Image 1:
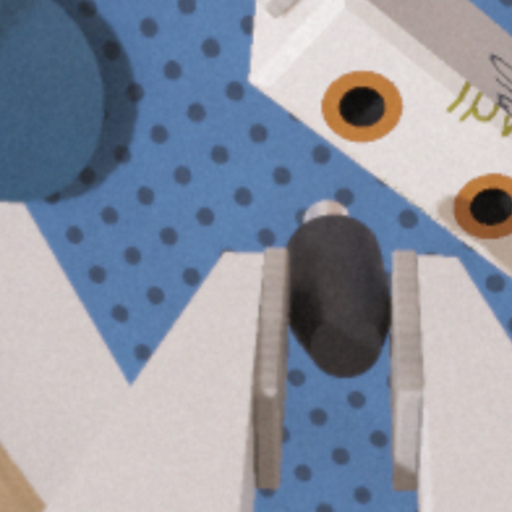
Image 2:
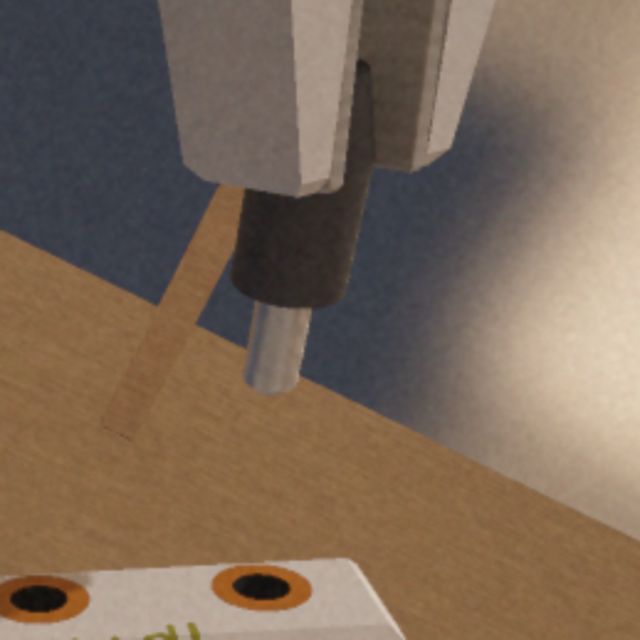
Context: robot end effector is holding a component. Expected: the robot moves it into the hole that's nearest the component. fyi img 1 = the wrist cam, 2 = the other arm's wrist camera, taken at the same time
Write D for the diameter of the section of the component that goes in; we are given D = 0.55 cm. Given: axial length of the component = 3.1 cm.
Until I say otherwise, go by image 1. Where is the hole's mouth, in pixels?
(362, 107)

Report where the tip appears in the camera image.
(326, 219)

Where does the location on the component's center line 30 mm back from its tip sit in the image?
(345, 341)

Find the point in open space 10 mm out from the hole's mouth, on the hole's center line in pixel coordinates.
(363, 146)

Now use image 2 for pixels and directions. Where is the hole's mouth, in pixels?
(261, 587)

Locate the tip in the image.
(268, 386)

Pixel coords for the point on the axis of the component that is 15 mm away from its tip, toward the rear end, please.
(295, 243)

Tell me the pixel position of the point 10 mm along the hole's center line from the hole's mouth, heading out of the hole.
(269, 498)

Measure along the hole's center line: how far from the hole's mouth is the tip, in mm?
20 mm

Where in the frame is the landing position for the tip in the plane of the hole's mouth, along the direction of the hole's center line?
(254, 560)

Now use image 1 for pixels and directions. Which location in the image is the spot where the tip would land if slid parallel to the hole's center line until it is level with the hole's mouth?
(326, 136)

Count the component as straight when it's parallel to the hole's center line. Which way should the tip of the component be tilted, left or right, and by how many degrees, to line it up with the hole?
Right, 4 degrees

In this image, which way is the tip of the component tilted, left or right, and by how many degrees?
Left, 4 degrees

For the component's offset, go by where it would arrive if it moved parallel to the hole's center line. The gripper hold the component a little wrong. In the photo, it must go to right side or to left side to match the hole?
Right side

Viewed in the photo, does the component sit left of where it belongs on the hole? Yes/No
Yes

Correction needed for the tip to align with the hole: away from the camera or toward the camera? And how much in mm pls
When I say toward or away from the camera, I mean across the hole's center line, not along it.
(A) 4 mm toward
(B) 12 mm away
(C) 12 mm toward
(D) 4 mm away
A

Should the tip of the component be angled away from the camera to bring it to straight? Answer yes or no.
no

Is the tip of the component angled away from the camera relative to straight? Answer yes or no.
yes

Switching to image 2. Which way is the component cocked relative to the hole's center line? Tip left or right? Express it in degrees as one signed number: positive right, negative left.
-6

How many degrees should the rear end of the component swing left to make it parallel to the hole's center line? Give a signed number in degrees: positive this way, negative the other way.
6

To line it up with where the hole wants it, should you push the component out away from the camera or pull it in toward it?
Pull in
